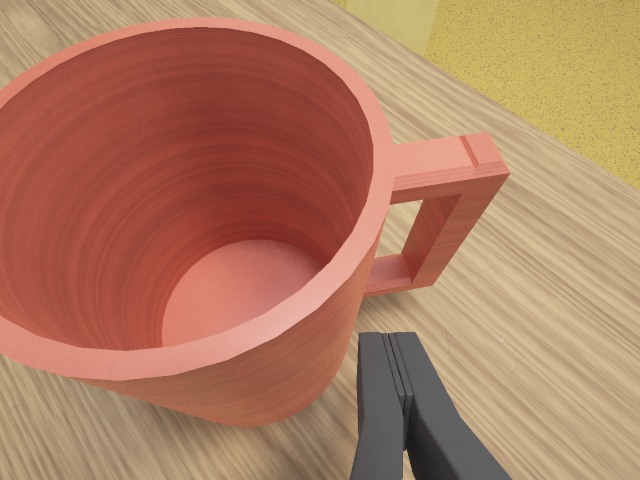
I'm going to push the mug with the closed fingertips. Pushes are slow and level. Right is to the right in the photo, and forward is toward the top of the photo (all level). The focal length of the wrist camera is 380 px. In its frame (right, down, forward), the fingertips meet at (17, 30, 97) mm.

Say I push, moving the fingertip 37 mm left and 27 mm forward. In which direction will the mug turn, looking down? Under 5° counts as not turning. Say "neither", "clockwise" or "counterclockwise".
neither

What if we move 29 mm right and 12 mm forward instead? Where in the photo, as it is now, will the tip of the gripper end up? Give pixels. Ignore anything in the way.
(488, 312)

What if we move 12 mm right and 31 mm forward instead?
(415, 251)
